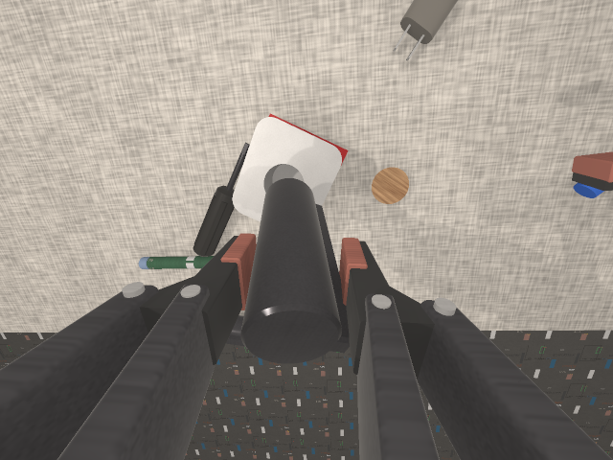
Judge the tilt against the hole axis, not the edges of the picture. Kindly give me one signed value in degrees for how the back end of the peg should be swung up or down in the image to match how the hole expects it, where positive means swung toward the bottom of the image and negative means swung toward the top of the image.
-16°
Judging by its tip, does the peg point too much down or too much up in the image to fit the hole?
up
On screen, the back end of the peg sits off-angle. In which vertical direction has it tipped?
Down
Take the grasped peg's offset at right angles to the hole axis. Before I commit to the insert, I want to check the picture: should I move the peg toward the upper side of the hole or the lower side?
Move it toward the upper side in the picture.
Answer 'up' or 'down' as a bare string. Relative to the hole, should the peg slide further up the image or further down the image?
up
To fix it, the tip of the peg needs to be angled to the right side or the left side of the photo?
It needs to be angled to the right side.
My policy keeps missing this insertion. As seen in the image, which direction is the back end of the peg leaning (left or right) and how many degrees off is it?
Right, 8 degrees
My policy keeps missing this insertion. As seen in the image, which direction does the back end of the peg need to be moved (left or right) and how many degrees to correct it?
Left, 8 degrees
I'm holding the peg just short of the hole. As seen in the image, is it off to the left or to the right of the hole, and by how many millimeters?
To the right, 8.6 mm
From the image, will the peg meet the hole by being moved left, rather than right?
Yes
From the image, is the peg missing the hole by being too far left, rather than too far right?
No
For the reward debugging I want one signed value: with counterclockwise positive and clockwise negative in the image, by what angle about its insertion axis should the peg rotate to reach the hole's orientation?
-2°
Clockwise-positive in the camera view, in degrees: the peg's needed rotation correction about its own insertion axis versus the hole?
2°
